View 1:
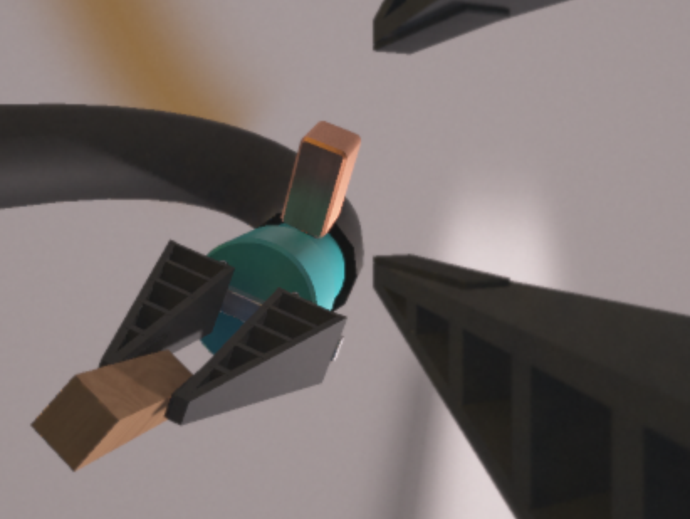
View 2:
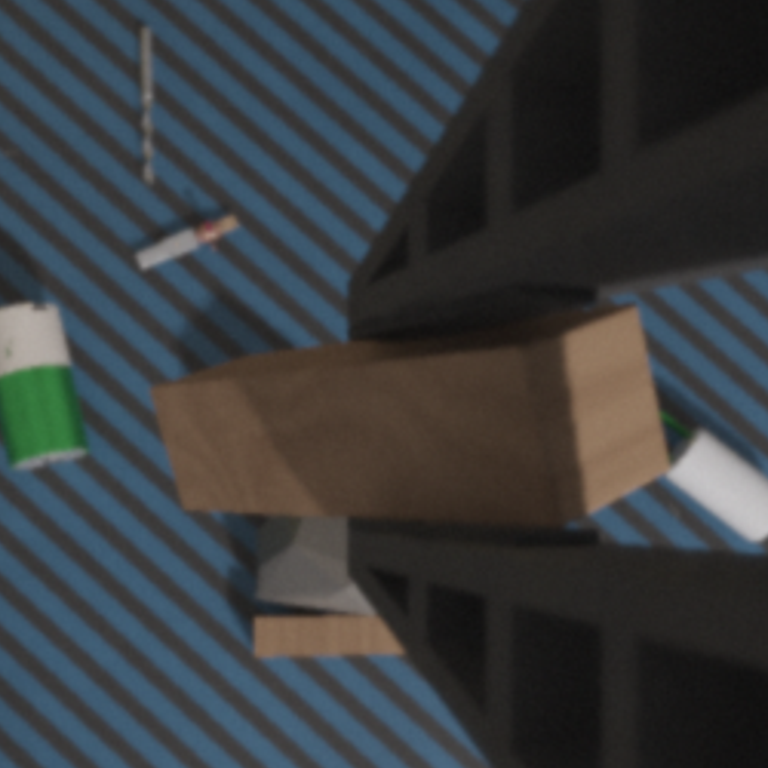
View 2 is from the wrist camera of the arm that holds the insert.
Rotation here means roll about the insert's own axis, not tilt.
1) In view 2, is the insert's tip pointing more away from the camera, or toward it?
away
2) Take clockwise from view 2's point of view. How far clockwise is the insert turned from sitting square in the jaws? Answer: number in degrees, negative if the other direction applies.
-18
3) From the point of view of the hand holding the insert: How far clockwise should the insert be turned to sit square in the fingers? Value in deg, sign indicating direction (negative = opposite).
18
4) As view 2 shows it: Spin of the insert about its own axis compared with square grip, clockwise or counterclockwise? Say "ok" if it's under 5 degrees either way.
counterclockwise
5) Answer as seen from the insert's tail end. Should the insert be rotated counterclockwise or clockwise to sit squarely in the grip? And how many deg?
clockwise, 18 degrees
